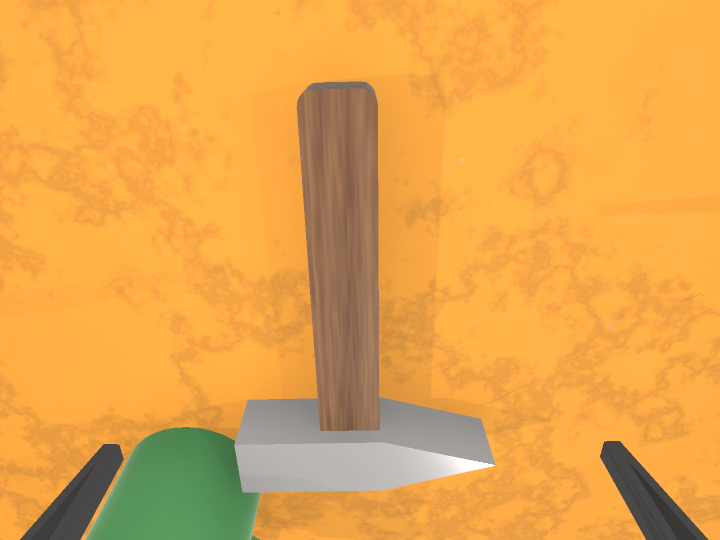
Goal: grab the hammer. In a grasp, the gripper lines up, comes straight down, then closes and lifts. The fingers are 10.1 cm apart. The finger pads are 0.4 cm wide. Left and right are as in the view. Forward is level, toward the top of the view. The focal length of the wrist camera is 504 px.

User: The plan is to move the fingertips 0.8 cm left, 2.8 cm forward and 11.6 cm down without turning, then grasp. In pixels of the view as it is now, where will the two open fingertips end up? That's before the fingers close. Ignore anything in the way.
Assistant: (211, 173) and (469, 171)

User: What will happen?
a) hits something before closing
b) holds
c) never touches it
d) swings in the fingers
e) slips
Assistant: d
